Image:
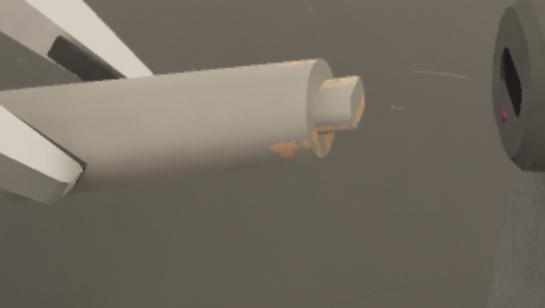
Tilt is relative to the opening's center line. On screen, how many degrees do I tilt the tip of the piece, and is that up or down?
10°, down
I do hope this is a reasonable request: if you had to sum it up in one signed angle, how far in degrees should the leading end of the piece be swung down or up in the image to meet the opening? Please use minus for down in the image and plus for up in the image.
-10°
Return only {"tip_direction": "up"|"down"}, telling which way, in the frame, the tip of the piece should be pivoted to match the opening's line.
{"tip_direction": "down"}
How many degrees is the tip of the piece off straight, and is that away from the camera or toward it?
15°, toward the camera
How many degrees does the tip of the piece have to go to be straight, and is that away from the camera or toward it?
15°, away from the camera
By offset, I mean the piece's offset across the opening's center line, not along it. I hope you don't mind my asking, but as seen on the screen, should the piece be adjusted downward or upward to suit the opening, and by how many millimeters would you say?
Upward, 4.2 mm
